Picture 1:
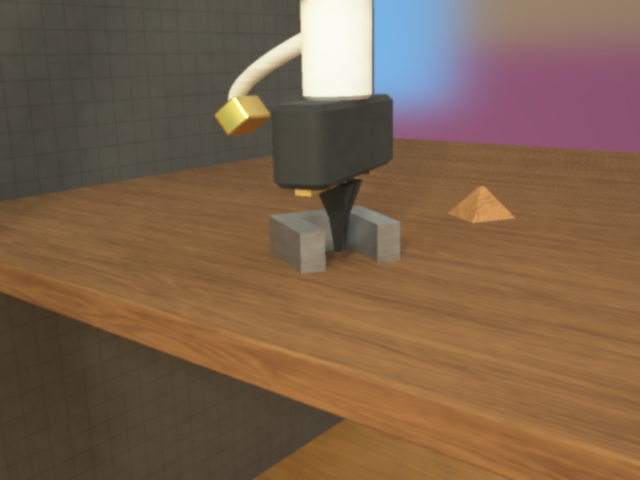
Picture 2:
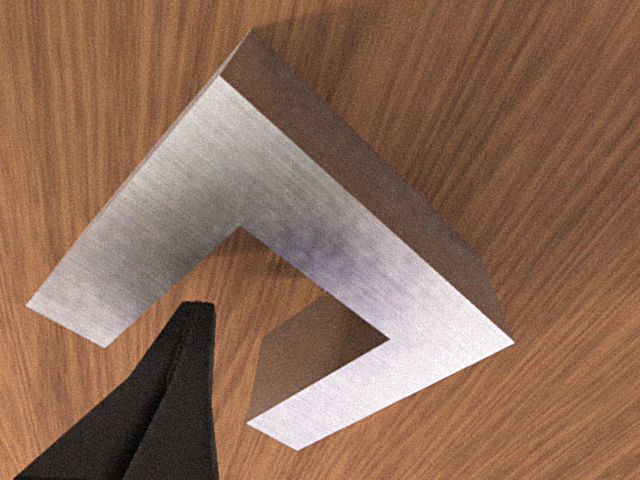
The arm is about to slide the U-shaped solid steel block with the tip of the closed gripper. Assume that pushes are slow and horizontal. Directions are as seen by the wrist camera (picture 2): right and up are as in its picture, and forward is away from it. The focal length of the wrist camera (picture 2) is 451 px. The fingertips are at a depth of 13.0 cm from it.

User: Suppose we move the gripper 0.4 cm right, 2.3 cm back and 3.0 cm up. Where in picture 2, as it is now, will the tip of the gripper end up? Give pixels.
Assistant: [191, 197]

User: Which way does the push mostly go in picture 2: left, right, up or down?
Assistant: up

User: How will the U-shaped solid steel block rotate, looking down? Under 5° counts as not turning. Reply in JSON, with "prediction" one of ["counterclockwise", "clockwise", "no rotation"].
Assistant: {"prediction": "clockwise"}
